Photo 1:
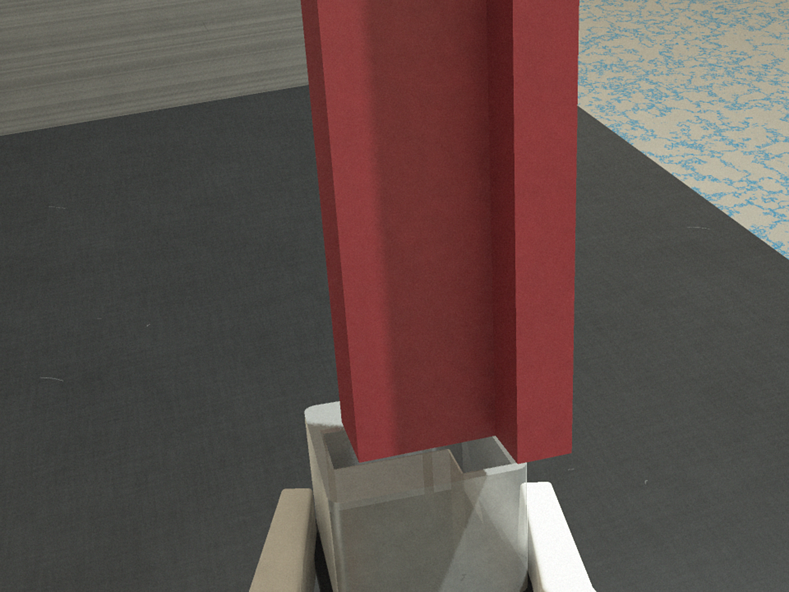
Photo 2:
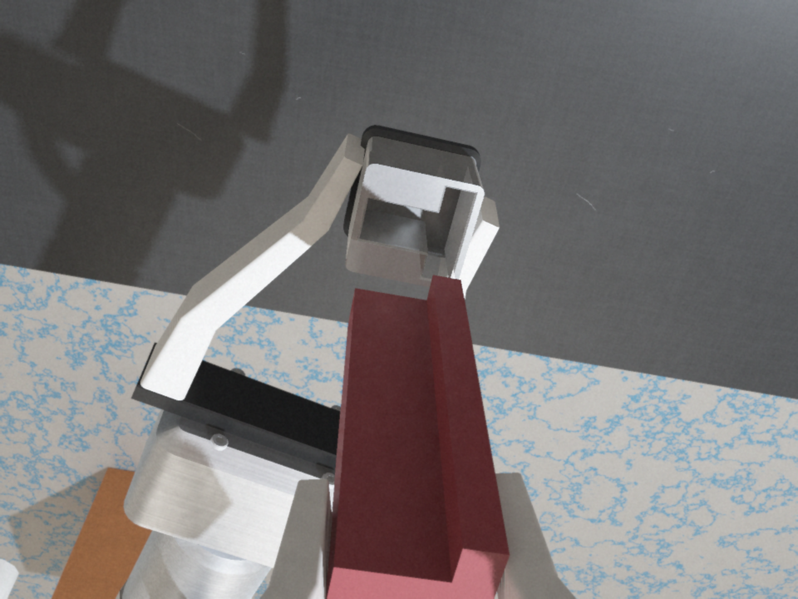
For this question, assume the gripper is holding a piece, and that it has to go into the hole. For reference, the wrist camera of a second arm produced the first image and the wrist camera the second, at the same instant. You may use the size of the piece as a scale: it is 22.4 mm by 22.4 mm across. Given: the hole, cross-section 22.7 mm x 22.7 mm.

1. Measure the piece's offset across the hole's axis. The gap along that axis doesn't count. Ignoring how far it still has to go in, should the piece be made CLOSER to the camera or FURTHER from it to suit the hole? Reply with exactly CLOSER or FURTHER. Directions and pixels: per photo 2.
CLOSER

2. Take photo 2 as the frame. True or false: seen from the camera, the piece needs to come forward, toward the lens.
True

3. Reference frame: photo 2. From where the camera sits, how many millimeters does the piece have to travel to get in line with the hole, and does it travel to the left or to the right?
4 mm, to the right

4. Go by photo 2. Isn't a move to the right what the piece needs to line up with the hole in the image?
Yes

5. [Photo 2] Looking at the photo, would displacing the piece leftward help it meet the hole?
No

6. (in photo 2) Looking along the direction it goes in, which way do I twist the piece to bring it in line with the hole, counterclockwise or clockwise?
Twist it 2° clockwise.

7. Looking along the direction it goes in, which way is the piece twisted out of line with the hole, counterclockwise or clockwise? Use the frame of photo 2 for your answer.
It's twisted 2° counterclockwise out of line.
